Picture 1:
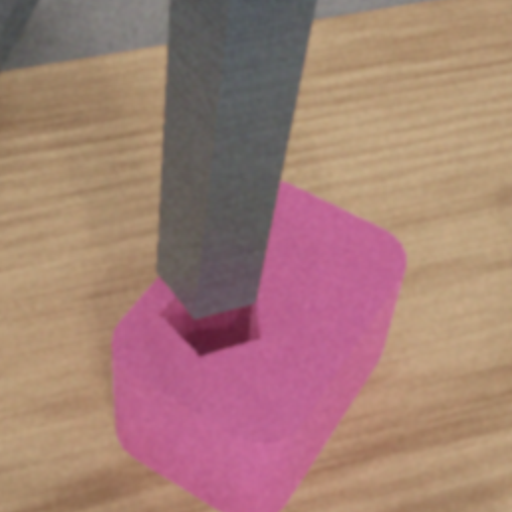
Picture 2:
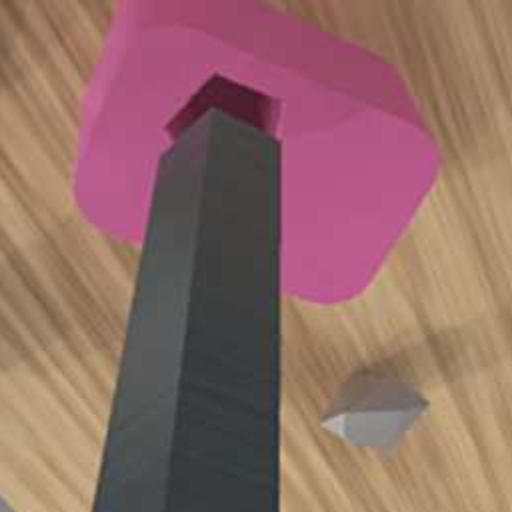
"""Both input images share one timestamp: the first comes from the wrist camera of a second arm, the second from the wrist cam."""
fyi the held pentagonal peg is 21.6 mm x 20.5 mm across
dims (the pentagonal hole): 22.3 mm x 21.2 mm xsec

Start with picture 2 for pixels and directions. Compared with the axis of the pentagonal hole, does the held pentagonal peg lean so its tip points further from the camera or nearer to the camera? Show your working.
Tip at (224, 164)
50 mm back along its center line: (207, 347)
If it were straight, that would be at (248, 335)
The difference has a component of 7.8 px further from the camera
At about 5.7 px/mm, that's 7.8 / 5.7 = 1.4 mm
Its back end leans asin(1.4 / 50) = 2° that way, so its tip points nearer to the camera
Answer: Nearer
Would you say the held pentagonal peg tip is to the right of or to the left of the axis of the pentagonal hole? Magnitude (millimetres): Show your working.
Tip at (224, 164), pentagonal hole at (227, 132)
Gap along the axis ≈ 15.0 mm
Pushed straight in, it lands at (218, 126)
Its miss has a component of 8.1 px to the left
Scale that way ≈ 5.3 px/mm
Offset = 8.1 / 5.3 = 1.5 mm
Answer: 1.5 mm left
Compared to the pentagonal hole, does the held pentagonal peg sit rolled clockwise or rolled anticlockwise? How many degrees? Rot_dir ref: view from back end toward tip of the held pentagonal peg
2 degrees clockwise
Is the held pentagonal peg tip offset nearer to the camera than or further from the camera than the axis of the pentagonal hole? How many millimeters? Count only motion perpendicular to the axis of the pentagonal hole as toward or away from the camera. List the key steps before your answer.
Picture 2: tip at (224, 164), pentagonal hole at (227, 132)
Picture 1: tip at (210, 275), pentagonal hole at (213, 312)
Let g be the gap along the axis, d the offset away from picture 2's camera, and s the offset to the right in picture 2
s ≈ -1.5 mm
In picture 2 it looks 5.3 mm out along the axis: 0.44 g + 0.9 d + 0.01 s = 5.3
In picture 1 it looks 7.6 mm out along the axis: 0.59 g + 0.04 d + 0.81 s = 7.6
Solving: g = 15.0 mm, d = -1.4 mm
Answer: 1.4 mm nearer
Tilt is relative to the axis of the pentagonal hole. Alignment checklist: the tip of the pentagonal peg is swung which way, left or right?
right
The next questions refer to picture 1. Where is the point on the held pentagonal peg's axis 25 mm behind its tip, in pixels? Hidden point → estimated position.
(219, 206)
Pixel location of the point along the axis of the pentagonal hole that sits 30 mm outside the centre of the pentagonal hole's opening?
(220, 222)
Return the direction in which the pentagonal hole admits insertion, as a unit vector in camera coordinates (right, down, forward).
[-0.02, 0.69, 0.73]
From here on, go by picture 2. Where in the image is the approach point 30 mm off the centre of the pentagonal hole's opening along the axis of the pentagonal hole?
(240, 212)
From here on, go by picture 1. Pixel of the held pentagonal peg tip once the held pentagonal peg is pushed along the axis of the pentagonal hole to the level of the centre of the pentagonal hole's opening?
(207, 317)
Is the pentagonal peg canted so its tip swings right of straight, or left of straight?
Left
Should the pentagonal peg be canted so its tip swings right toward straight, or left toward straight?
Right
